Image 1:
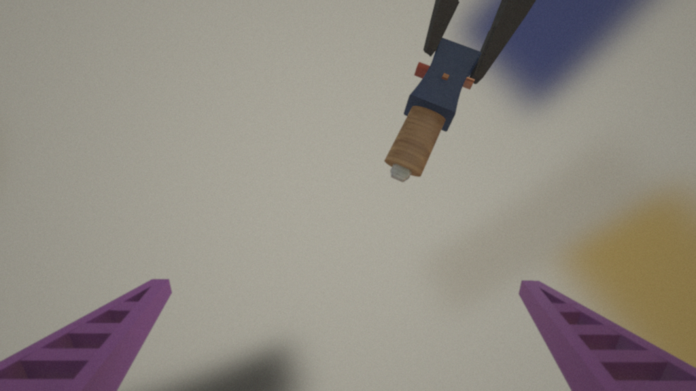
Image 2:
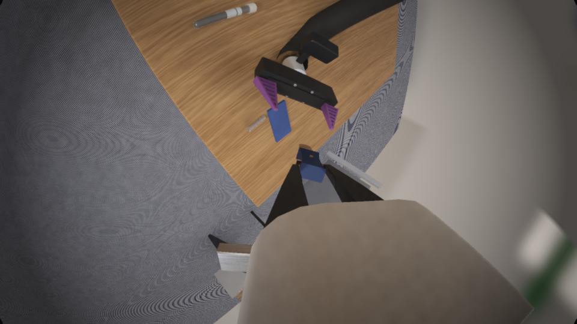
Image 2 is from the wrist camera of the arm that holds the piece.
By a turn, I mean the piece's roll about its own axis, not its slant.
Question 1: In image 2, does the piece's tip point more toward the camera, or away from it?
away
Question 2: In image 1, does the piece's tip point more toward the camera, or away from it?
toward
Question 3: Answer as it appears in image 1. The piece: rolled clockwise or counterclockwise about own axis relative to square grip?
counterclockwise
